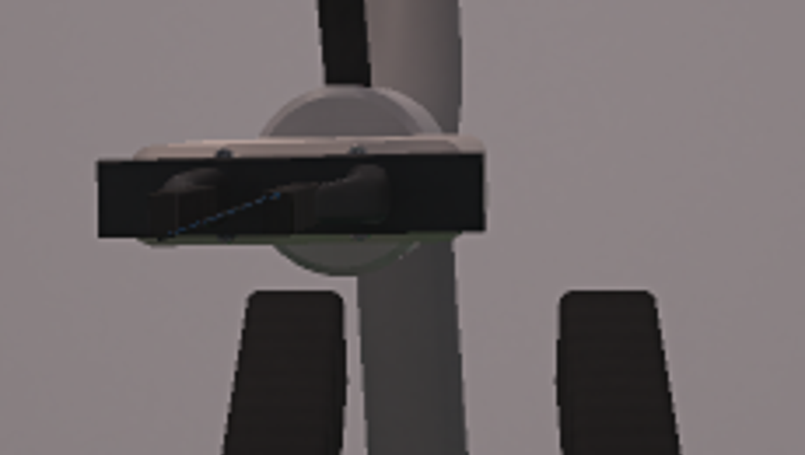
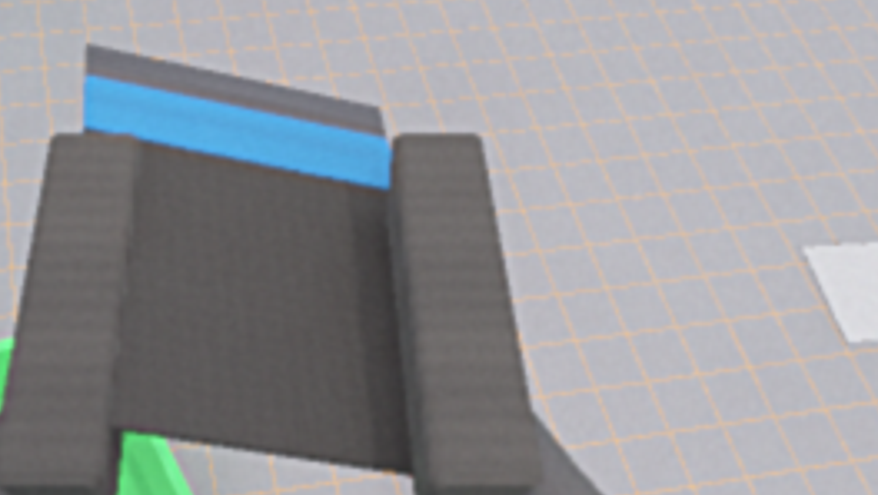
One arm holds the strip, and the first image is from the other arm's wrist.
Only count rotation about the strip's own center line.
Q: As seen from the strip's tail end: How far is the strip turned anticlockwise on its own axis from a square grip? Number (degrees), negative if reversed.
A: -18.7
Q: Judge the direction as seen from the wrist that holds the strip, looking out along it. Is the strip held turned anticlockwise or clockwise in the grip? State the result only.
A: Clockwise
